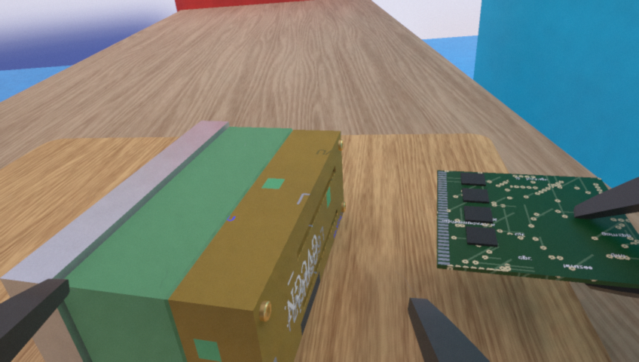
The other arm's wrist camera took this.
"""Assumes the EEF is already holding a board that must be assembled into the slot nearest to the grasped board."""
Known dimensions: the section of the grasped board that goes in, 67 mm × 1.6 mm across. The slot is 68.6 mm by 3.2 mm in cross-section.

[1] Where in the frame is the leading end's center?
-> (436, 211)
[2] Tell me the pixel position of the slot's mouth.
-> (319, 205)
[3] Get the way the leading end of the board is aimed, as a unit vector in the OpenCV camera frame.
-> [-0.97, -0.06, 0.23]
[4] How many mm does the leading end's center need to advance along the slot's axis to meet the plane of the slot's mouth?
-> 47.8 mm
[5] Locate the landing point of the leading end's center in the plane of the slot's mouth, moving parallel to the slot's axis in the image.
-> (318, 203)
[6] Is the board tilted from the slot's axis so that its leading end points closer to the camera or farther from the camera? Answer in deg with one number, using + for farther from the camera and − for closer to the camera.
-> 0
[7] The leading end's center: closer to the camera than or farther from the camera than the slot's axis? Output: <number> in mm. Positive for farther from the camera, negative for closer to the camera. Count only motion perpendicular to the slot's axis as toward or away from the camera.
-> -2.6
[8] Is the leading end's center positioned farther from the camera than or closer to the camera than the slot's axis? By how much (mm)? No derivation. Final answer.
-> Closer, 2.6 mm
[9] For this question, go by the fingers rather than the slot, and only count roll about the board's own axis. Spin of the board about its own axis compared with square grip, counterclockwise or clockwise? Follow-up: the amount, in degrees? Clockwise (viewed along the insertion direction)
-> Clockwise, 31 deg
